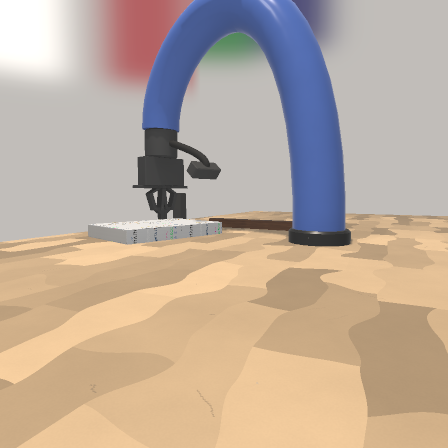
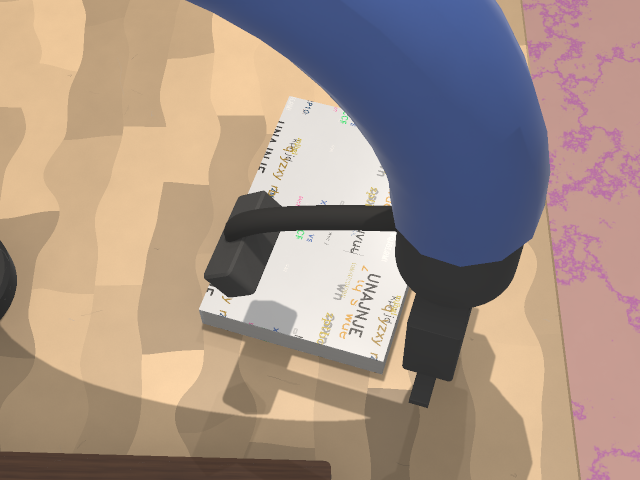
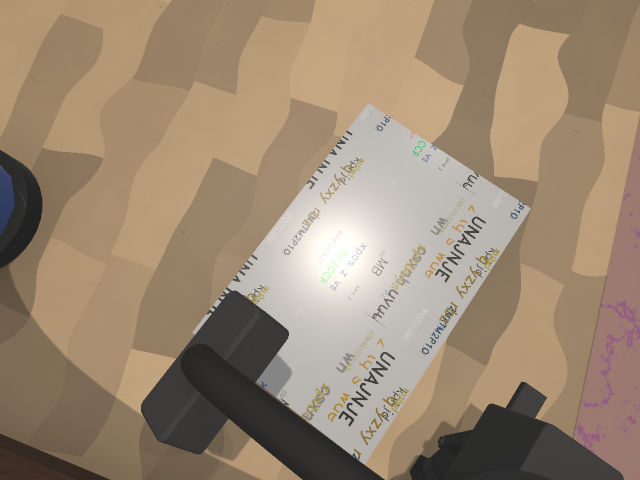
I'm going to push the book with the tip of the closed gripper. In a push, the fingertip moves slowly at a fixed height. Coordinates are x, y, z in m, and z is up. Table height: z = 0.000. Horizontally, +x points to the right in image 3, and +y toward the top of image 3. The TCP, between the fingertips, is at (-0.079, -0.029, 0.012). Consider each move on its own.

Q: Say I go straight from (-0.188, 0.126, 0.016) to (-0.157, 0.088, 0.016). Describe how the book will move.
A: It slides, and turns counterclockwise by about 10° (seen from above).

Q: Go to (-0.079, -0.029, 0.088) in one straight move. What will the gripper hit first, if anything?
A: Nothing

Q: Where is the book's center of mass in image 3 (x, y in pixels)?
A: (364, 271)

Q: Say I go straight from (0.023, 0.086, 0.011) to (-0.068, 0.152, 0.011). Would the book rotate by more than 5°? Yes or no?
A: Yes

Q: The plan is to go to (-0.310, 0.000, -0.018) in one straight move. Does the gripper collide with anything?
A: Yes.

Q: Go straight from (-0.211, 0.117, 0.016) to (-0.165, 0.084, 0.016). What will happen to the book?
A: It slides, and turns counterclockwise by about 10° (seen from above).

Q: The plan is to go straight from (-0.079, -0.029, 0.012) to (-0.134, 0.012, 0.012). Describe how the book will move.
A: It slides, and turns clockwise by about 15° (seen from above).

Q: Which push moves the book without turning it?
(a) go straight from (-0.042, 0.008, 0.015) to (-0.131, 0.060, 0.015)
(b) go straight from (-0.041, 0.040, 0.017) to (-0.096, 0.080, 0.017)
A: (b)

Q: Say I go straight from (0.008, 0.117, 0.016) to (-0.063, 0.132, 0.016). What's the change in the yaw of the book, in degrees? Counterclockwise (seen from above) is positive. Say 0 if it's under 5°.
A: 23
